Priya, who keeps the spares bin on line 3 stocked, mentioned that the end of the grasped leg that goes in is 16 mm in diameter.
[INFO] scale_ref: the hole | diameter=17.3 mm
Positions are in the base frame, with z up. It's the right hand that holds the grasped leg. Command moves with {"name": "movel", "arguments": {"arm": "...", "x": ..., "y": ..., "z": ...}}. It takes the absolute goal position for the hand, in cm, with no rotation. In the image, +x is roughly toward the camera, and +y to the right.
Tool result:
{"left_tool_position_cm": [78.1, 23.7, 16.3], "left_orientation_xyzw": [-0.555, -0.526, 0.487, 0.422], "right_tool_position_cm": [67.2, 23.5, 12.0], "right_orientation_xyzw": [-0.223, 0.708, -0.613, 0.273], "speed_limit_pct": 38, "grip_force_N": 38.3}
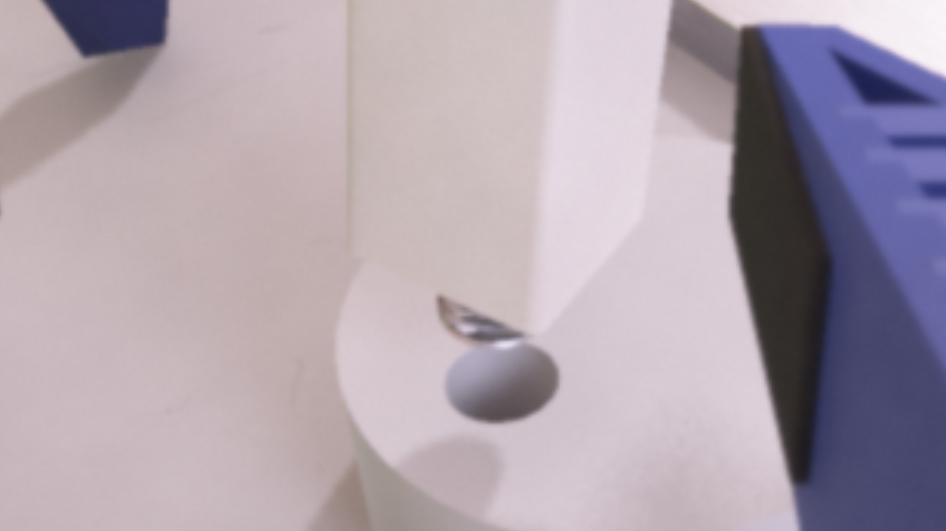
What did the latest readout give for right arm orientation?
[-0.223, 0.708, -0.613, 0.273]

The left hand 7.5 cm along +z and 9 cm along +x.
{"name": "movel", "arguments": {"arm": "left", "x": 87.1, "y": 23.7, "z": 23.8}}
